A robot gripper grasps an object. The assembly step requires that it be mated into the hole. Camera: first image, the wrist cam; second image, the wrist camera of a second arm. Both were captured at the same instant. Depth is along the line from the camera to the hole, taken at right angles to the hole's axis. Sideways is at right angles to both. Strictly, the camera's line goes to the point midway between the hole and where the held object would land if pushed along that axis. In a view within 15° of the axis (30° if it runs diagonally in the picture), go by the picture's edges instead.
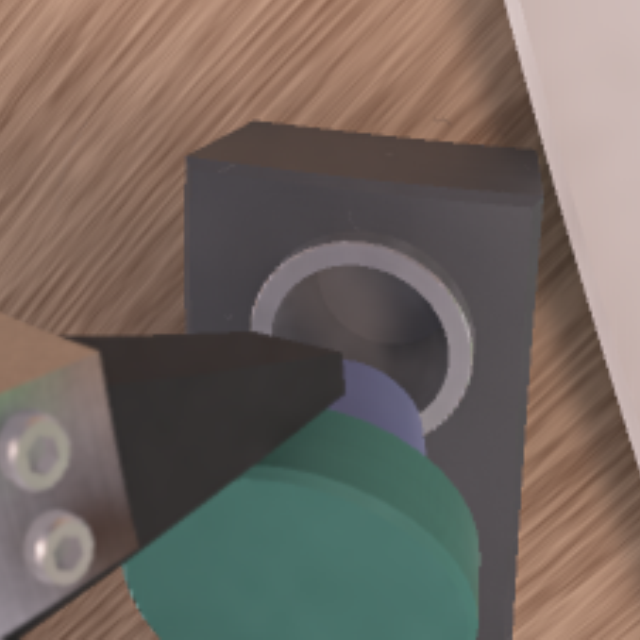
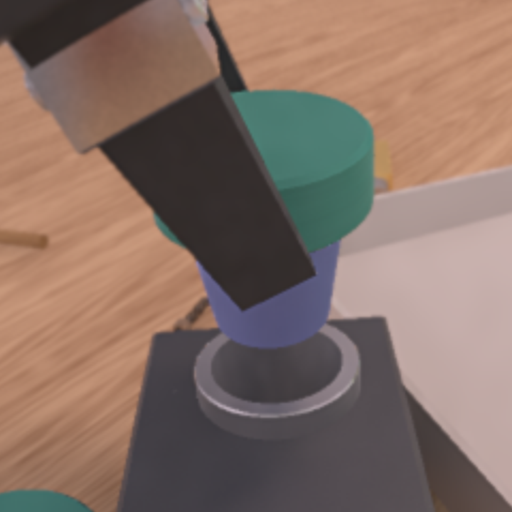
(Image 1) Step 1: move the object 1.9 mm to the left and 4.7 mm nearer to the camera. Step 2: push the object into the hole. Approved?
Not yet. Swing the object's rear end 2 degrees to the left and 6 degrees nearer to the camera, pivoting on its leading end. Then make that move, and guide it straight in.
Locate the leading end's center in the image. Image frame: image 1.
(343, 426)
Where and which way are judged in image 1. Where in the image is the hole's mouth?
(358, 350)
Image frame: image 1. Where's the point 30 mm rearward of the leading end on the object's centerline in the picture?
(304, 568)
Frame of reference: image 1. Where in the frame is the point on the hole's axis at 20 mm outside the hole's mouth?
(336, 407)
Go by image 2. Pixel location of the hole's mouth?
(276, 361)
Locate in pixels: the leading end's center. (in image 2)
(272, 309)
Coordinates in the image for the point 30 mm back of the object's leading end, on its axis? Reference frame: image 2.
(260, 169)
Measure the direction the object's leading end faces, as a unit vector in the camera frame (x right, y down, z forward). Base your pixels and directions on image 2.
[0.05, 0.83, 0.56]
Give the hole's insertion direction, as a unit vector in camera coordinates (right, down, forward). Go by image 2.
[0.06, 0.88, 0.47]
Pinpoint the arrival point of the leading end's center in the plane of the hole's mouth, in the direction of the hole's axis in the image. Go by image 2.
(278, 376)
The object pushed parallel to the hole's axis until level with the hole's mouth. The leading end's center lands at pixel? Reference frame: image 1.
(360, 380)
